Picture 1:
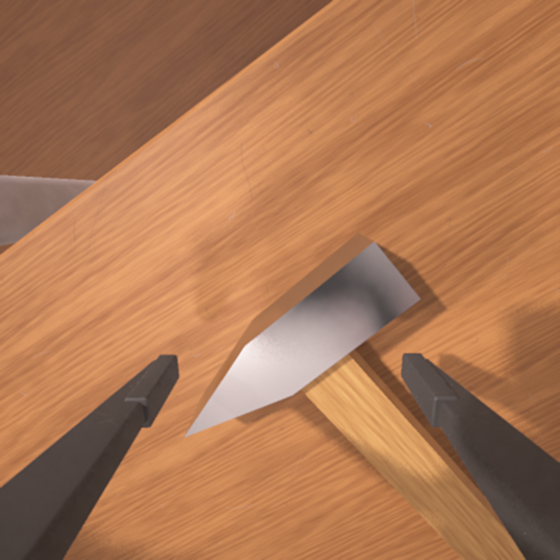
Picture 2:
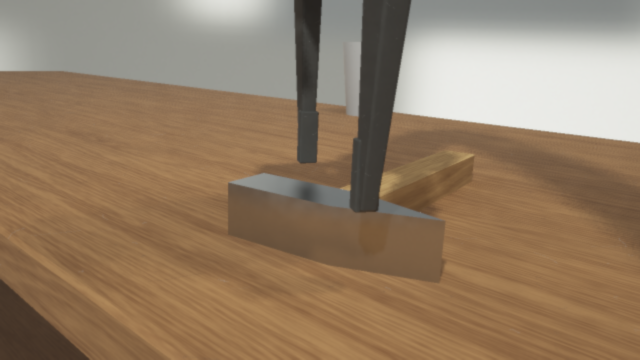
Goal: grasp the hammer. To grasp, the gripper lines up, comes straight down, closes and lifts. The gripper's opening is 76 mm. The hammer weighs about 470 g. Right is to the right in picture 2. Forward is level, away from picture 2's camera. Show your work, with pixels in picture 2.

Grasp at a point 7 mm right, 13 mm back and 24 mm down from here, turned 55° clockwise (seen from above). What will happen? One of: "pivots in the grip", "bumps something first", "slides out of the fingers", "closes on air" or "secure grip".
Open fingertips: (284, 273) and (392, 225)
Their height above the table: 8 mm
Way in: clear.
The fingers overlap it by 18 mm from their tips.
Width at the pads: 24 mm
Once gripped, the pads press on it about 15° from head-on.
Weight: about 470 g
Center of mass: (326, 215), 23 mm horizontally from the middle of where it's gripped
The pads can hold that.
Answer: secure grip
